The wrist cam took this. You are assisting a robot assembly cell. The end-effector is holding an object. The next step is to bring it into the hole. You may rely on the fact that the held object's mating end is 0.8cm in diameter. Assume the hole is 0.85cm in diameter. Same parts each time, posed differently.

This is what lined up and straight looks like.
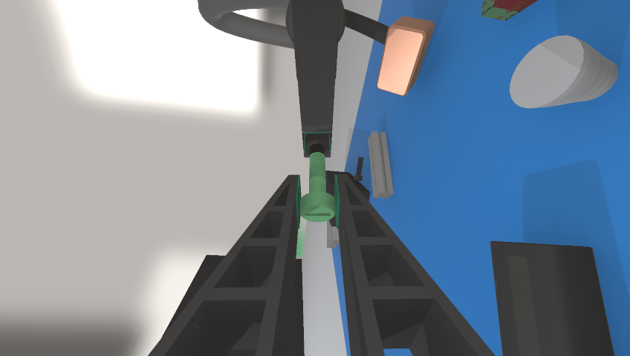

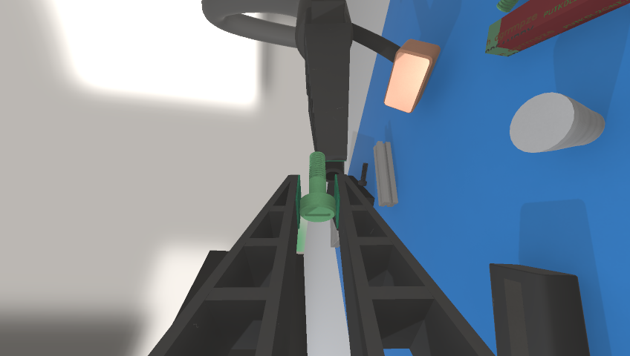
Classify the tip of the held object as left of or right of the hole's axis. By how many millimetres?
7.7 mm left
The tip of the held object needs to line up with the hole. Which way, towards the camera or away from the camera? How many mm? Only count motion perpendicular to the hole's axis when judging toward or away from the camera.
18.0 mm away
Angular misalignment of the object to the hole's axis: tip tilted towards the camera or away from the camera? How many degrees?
0°

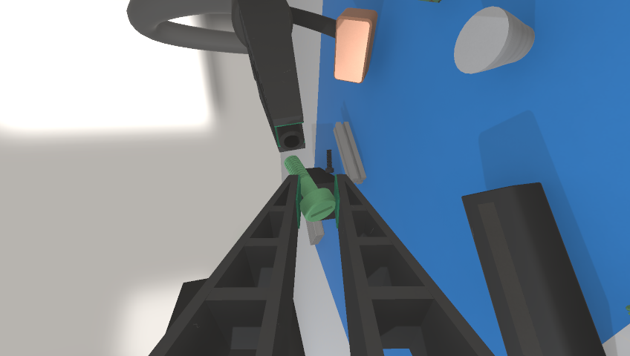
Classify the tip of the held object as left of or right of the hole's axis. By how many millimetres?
2.7 mm left
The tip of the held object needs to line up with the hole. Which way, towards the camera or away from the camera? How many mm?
2.1 mm towards

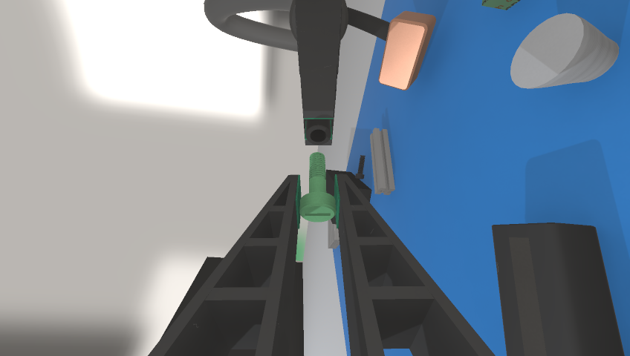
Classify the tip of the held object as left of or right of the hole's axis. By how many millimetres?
0.5 mm left
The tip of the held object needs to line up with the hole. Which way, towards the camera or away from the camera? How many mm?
4.3 mm towards
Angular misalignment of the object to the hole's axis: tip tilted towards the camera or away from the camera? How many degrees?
1° towards

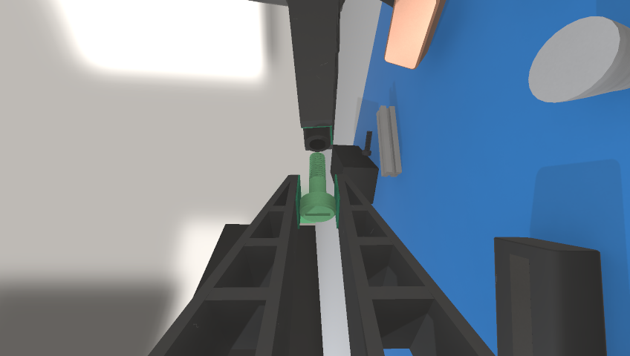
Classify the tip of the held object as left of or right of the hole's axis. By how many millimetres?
0.3 mm left
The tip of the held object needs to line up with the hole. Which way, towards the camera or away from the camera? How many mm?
3.4 mm towards
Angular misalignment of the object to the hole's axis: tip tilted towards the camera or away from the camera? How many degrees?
8° away

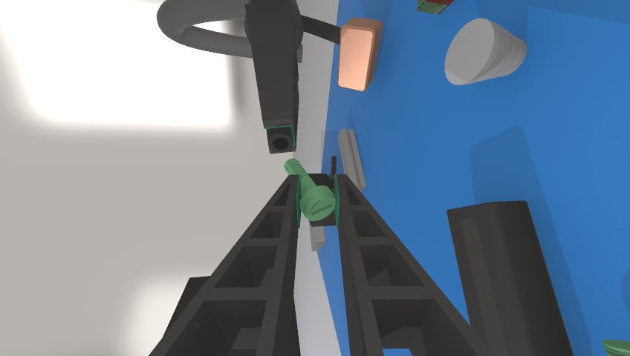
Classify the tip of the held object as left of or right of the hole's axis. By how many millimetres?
4.5 mm right
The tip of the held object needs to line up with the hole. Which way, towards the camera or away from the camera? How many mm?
2.5 mm towards
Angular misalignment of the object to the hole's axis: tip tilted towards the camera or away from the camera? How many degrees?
7° away
